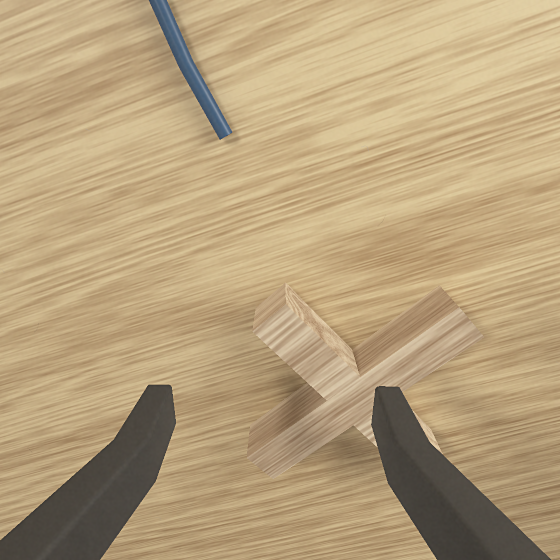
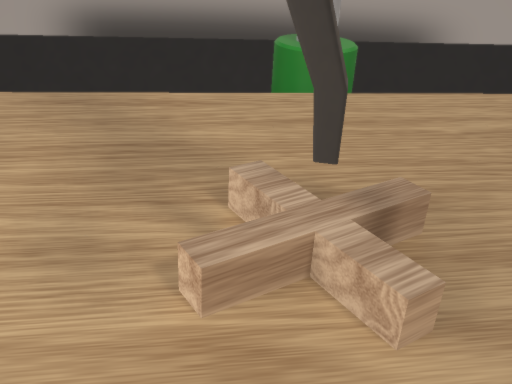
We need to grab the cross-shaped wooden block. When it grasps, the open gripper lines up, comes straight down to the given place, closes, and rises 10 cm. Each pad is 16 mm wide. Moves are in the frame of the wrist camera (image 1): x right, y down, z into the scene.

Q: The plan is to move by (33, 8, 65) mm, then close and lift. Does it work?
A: Yes.
